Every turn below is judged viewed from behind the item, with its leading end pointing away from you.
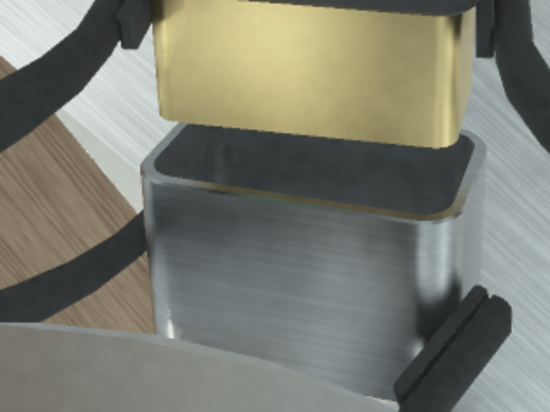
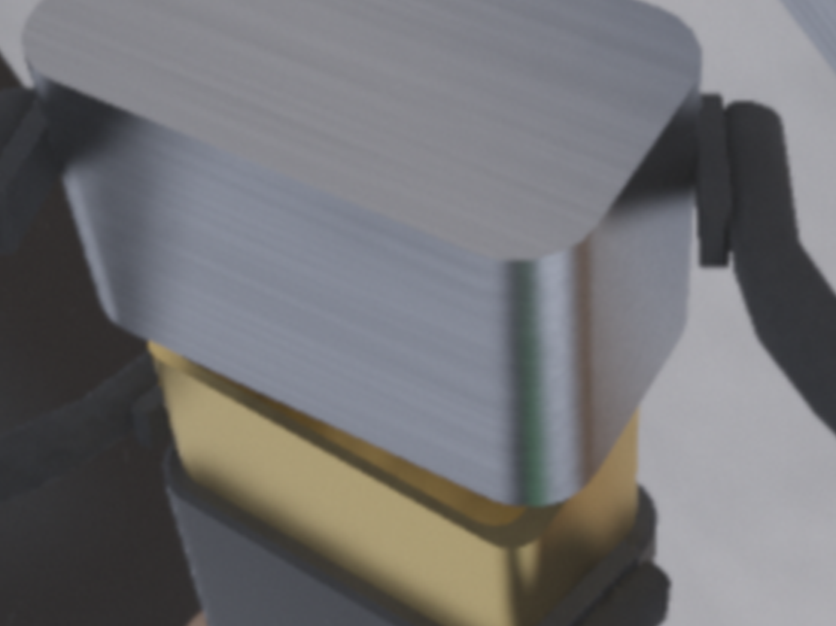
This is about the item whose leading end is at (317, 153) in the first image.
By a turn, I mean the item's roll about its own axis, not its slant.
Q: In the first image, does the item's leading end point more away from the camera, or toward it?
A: toward
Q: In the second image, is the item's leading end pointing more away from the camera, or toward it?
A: away
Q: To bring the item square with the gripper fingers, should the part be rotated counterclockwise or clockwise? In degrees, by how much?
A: counterclockwise, 26°
